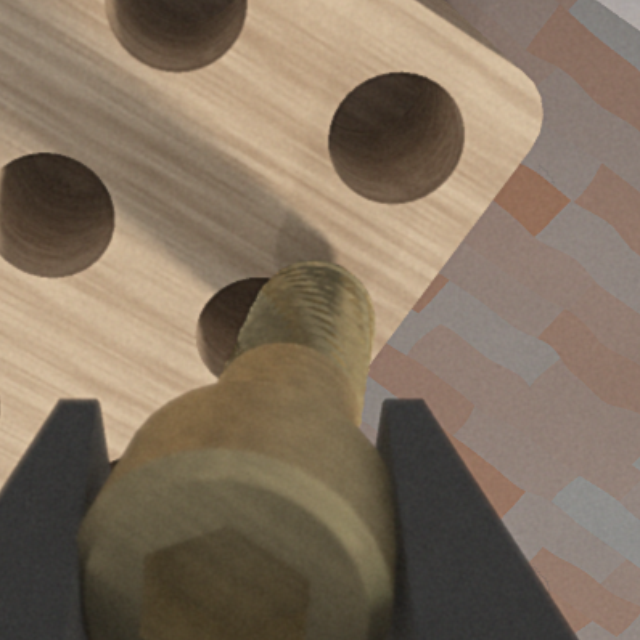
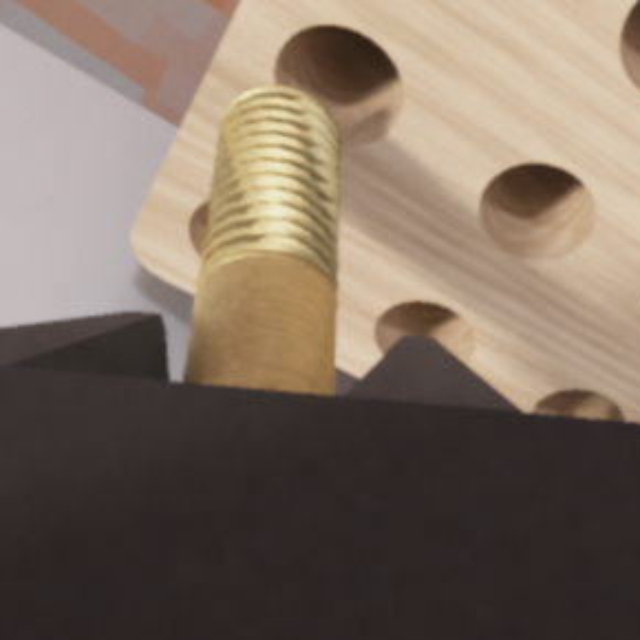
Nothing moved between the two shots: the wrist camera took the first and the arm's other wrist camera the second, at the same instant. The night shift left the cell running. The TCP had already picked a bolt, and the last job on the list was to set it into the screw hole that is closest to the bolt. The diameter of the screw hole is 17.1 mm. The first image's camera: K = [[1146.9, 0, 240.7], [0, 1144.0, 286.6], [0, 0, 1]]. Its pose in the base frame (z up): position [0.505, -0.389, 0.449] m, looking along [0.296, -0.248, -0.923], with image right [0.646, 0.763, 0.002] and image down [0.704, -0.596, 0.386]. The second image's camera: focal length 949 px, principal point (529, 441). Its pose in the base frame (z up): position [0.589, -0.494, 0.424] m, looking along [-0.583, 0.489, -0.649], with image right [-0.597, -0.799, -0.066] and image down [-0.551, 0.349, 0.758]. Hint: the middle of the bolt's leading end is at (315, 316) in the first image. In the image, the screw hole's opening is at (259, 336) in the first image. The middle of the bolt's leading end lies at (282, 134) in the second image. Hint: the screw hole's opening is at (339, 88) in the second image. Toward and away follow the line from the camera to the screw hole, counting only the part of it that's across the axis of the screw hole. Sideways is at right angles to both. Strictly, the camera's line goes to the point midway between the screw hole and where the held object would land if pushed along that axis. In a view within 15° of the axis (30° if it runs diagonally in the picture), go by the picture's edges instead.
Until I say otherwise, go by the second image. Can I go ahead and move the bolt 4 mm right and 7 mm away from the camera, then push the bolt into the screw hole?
No. That move goes the wrong way. Tilt the bolt's rear end 11° left, pivoting on its tip. Move the bolt 4 mm right and 7 mm toward the camera. Then guide it straight in.
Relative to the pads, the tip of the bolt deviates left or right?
Left
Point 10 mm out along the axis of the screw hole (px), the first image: (260, 369)
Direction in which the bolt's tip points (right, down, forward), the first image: [0.16, -0.30, 0.94]
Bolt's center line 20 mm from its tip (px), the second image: (273, 238)
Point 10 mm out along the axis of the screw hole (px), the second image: (323, 129)
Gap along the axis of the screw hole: 4 mm
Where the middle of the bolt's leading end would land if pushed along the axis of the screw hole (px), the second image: (290, 116)
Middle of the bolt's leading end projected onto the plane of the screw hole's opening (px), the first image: (313, 302)
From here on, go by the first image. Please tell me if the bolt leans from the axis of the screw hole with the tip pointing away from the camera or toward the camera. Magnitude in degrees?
6° away
